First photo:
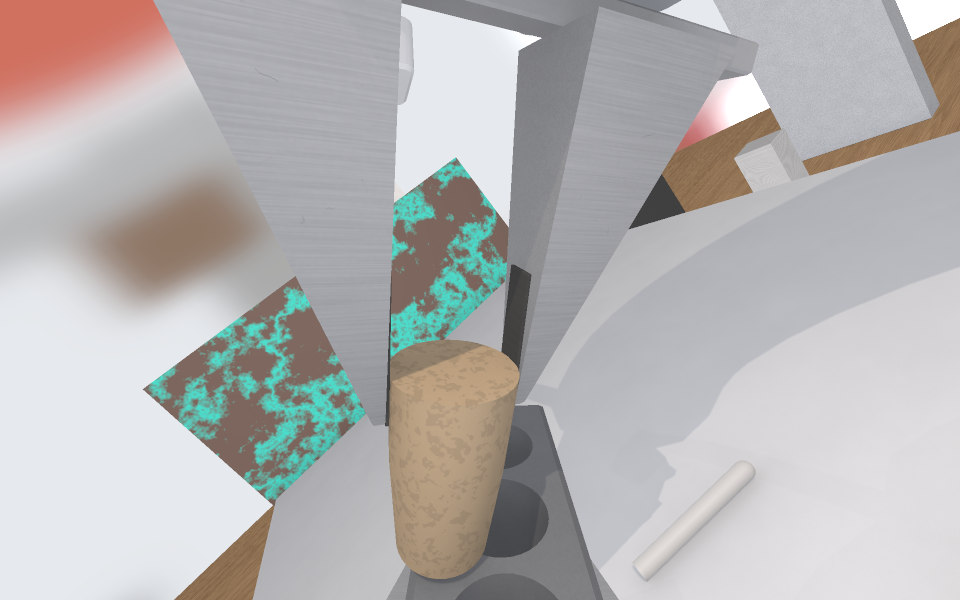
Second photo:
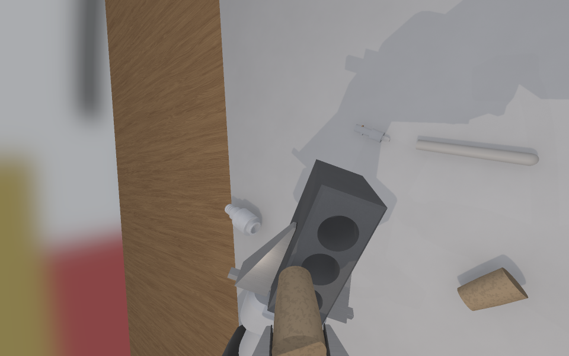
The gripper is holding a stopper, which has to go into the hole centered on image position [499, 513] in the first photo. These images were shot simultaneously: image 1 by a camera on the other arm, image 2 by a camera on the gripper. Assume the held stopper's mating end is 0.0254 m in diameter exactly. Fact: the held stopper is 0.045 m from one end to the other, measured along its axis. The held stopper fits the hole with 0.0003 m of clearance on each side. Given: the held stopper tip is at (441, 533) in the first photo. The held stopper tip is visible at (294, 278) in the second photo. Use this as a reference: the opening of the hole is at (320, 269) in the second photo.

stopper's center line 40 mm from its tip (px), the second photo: (298, 342)
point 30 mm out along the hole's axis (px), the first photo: (498, 413)
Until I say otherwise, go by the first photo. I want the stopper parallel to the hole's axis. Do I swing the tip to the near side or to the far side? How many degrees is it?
near side, 4°
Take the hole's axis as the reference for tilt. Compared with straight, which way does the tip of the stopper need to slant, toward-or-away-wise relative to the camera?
Toward the camera
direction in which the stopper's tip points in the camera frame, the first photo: [-0.09, 0.95, 0.30]
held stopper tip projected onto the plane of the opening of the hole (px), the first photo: (442, 547)
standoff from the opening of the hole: 4.0 mm
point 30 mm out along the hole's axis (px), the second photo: (323, 308)
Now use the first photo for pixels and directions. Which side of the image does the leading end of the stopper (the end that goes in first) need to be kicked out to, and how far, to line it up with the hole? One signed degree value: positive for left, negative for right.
-6°
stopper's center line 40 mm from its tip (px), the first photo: (452, 388)
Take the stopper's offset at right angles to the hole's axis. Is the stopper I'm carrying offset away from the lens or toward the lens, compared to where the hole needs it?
It's offset toward the lens.
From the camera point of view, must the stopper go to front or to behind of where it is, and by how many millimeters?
To behind, 9.1 mm
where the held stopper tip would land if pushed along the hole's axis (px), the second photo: (295, 273)
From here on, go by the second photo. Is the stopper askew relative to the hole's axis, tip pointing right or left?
left
